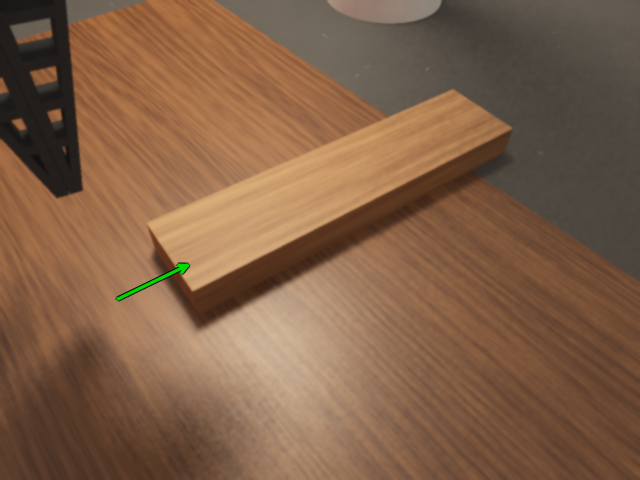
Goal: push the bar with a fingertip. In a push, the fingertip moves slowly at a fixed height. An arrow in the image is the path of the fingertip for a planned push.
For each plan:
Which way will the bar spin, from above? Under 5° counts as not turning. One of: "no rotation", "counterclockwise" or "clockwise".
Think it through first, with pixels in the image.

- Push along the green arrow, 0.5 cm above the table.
Center of mass: (346, 183)
Path: (118, 298) to (187, 265)
The line of the push goes through the center of mass.
That leaves almost no lever to turn it.
Answer: no rotation
